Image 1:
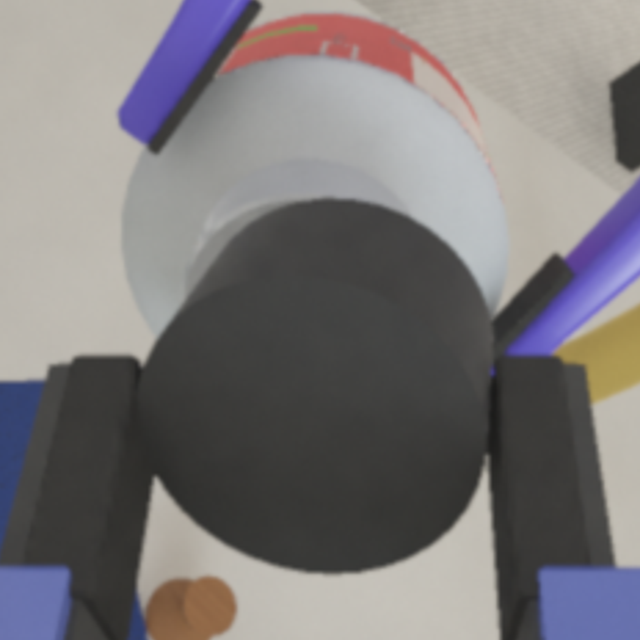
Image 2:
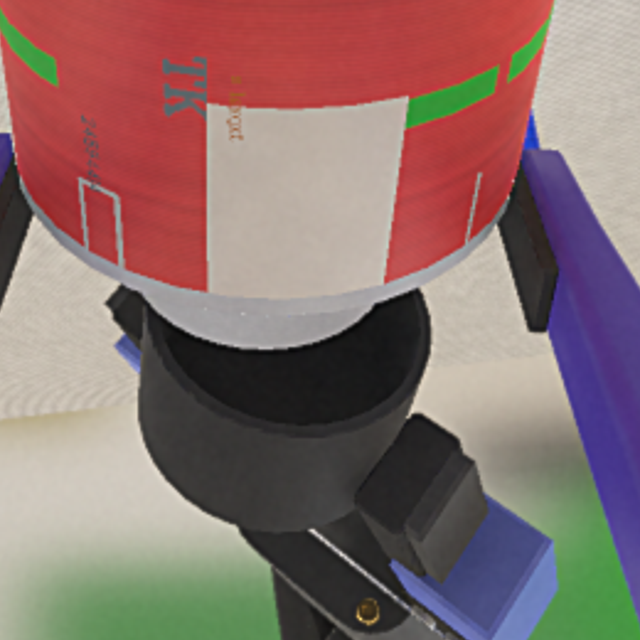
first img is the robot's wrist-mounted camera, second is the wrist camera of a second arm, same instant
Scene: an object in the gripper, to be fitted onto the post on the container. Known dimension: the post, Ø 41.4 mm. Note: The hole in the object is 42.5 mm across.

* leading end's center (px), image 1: [344, 340]
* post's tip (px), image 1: [305, 316]
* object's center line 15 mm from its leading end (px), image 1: [326, 388]
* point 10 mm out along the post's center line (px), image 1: [301, 345]
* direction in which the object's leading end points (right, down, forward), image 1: [0.12, -0.51, 0.85]
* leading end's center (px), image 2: [289, 307]
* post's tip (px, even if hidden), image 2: [259, 251]
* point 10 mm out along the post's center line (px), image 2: [257, 295]
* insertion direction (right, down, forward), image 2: [0.00, -0.81, -0.58]
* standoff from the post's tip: 8.1 mm
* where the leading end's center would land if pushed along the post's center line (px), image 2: [291, 271]
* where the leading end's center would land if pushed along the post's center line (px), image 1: [346, 317]
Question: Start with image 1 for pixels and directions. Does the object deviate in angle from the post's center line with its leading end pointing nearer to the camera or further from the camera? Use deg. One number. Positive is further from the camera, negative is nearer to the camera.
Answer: -1
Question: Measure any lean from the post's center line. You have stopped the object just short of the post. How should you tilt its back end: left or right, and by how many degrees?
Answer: Right, 7°
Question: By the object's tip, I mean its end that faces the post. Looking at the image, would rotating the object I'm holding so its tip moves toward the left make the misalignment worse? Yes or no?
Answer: No
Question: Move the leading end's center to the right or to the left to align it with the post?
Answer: left
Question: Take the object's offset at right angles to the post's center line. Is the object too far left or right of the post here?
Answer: right
